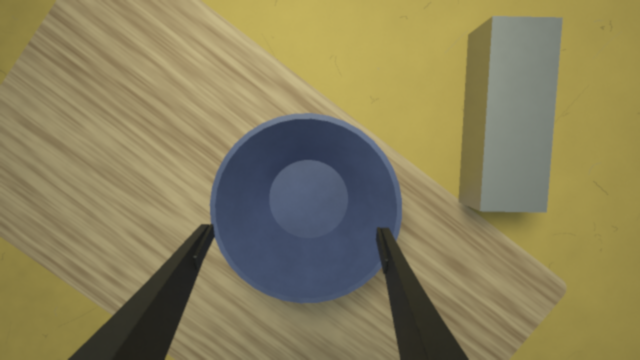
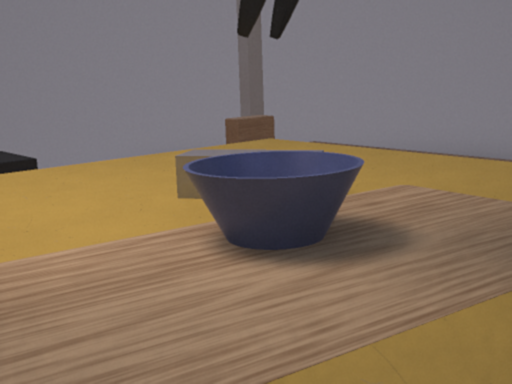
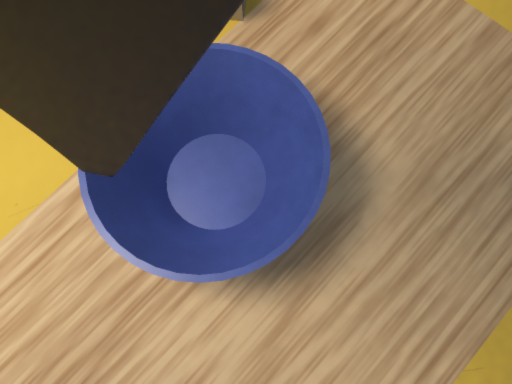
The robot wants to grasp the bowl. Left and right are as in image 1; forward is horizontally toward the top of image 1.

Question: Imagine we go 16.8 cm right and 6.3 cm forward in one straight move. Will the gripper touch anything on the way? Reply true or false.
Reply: false
